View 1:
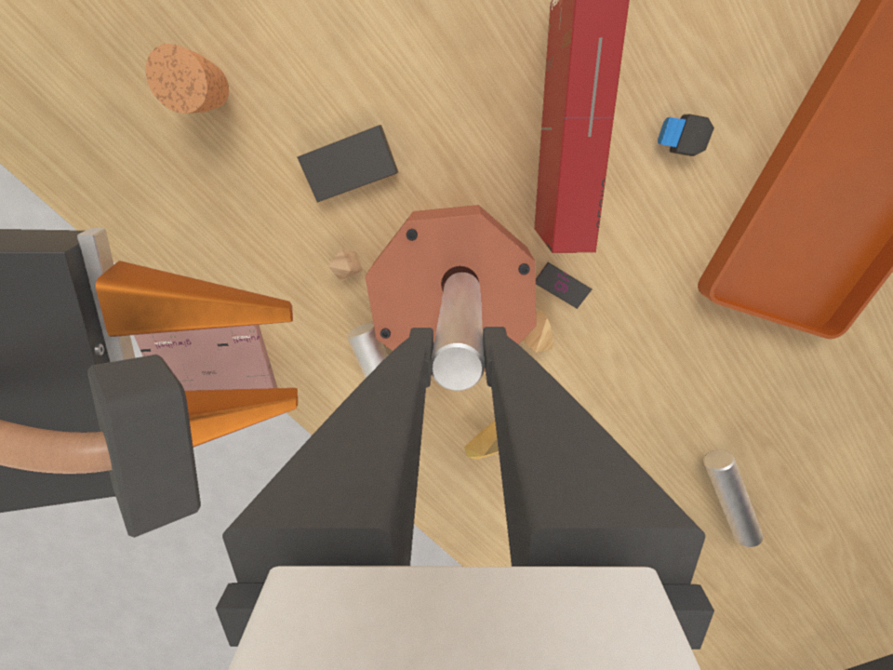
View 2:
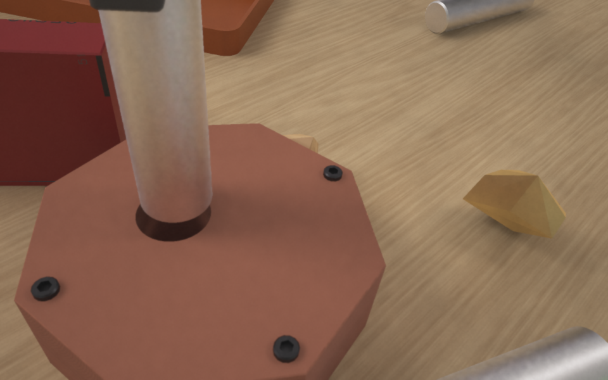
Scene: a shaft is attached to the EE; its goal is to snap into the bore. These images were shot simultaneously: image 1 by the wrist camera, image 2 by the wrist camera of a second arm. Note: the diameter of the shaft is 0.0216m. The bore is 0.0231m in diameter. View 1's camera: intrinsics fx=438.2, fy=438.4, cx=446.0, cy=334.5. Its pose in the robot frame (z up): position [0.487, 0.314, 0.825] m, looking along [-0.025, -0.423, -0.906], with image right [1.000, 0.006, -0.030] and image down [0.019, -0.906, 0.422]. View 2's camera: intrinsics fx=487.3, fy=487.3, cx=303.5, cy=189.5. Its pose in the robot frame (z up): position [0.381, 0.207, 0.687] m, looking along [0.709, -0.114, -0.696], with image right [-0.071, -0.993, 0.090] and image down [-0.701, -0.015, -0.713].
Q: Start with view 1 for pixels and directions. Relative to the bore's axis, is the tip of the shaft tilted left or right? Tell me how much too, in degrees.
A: 1.3 degrees right
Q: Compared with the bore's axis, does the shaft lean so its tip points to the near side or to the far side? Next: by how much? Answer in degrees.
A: 0.0 degrees
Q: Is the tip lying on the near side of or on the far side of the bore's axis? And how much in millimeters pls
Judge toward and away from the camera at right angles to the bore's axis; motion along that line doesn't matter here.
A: 1.3 mm to the far side
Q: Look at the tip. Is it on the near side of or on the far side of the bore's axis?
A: Far side
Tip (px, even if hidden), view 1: (462, 289)
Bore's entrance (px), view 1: (460, 284)
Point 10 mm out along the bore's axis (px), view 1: (460, 289)
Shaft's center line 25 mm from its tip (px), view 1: (461, 304)
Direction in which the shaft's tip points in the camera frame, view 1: [0.05, -0.42, 0.91]
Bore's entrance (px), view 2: (173, 213)
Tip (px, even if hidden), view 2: (177, 198)
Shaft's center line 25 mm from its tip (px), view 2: (168, 135)
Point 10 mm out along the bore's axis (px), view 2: (170, 190)
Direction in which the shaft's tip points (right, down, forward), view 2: [-0.09, 0.70, 0.71]
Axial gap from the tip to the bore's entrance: 5.4 mm
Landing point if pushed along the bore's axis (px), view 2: (178, 210)
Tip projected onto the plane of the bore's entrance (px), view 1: (462, 286)
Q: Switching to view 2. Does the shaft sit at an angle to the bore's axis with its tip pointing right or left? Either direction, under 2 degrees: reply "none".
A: none
